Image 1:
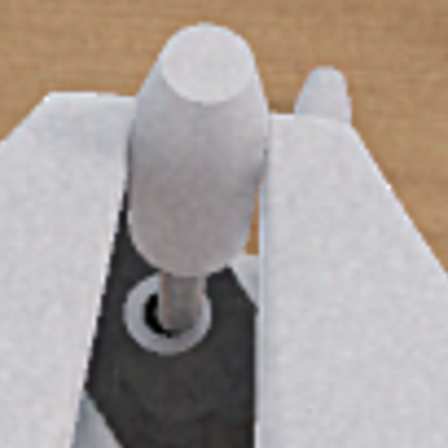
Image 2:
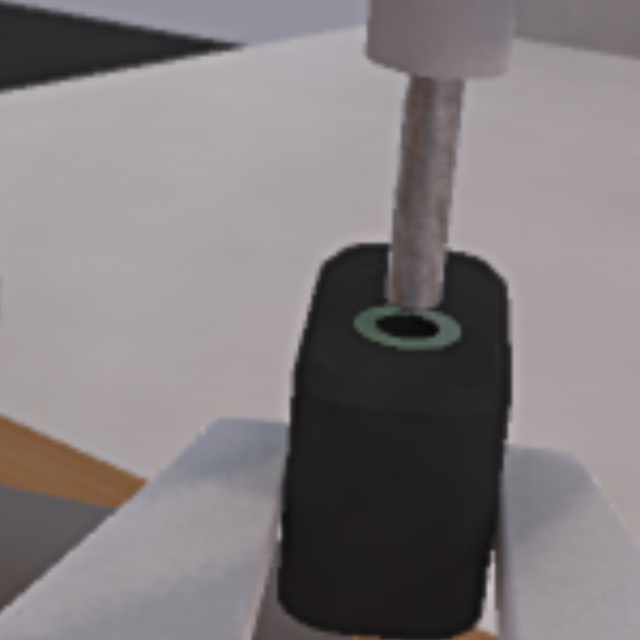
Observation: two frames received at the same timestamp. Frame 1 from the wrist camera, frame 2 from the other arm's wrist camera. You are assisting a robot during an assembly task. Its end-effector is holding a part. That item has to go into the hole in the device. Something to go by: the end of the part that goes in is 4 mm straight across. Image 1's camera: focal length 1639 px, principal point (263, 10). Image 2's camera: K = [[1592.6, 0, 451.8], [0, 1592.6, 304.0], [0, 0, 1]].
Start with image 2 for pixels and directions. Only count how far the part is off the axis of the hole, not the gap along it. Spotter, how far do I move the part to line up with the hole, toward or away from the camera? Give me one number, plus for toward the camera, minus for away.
-1.5 mm

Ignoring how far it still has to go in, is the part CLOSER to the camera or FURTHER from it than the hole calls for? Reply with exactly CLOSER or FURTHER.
CLOSER

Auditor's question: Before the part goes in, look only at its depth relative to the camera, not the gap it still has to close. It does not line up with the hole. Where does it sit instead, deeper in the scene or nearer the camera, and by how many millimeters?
Nearer the camera, 1.5 mm
